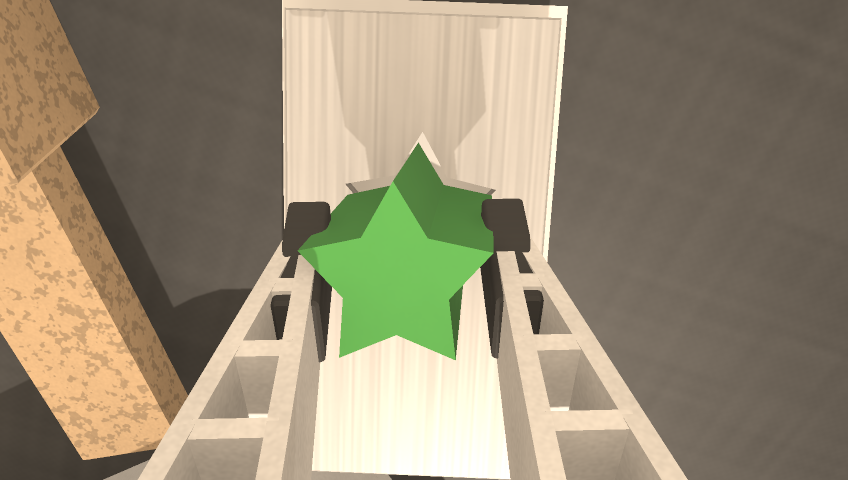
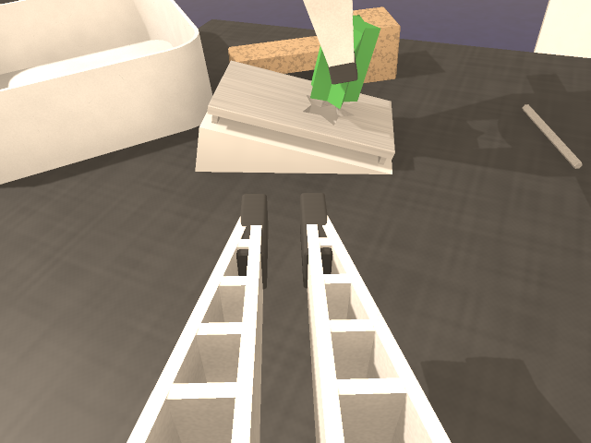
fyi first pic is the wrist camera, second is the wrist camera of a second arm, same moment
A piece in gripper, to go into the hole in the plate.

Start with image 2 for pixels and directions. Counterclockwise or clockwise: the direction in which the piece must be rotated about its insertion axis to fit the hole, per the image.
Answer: clockwise

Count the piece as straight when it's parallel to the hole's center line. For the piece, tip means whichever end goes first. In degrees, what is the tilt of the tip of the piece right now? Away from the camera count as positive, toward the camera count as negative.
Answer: -3°

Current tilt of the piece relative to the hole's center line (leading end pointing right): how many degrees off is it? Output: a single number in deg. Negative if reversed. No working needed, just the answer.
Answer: 1
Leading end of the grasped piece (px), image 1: [419, 217]
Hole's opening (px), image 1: [419, 210]
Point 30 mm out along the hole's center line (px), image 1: [414, 249]
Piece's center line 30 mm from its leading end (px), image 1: [402, 262]
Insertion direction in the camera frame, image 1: [0.02, -0.25, 0.97]
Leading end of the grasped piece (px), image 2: [331, 95]
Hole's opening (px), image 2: [326, 108]
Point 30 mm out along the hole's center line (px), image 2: [341, 58]
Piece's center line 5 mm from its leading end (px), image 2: [333, 87]
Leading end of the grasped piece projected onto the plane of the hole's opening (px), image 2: [327, 108]
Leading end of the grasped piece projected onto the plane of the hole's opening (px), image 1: [420, 208]
